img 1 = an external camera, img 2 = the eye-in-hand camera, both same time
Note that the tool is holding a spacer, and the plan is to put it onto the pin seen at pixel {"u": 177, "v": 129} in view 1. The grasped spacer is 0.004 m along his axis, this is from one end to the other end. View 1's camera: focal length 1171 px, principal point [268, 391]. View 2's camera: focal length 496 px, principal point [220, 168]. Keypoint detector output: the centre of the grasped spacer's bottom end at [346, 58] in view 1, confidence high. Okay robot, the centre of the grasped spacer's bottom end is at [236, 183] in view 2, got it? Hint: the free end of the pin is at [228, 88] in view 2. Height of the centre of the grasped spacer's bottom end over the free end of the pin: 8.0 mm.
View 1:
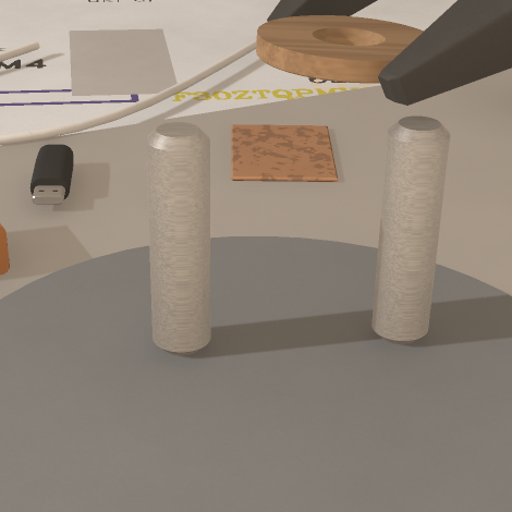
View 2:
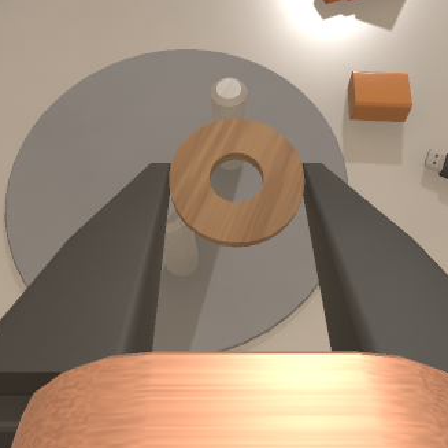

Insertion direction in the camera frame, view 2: [0.03, 0.48, 0.88]
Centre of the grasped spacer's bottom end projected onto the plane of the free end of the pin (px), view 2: [236, 195]
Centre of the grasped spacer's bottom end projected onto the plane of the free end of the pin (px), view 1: [344, 96]

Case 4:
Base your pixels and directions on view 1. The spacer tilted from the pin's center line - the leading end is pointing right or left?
Left

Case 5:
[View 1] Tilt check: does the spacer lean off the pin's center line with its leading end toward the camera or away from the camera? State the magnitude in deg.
Toward, 3.0°

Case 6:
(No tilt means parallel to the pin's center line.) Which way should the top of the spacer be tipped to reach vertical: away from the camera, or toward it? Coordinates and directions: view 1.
toward

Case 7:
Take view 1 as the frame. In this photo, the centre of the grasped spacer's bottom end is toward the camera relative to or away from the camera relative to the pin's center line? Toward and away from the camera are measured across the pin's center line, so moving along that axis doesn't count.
Away

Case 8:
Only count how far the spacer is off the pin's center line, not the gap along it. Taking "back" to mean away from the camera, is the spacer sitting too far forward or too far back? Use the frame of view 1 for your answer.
too far back

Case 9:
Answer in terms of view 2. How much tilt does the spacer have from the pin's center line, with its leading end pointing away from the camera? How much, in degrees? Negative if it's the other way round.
3.2

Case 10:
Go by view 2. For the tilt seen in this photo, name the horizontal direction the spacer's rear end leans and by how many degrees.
Right, 1.6°

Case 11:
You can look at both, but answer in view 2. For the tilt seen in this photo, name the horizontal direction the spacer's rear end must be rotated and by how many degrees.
Left, 1.6°
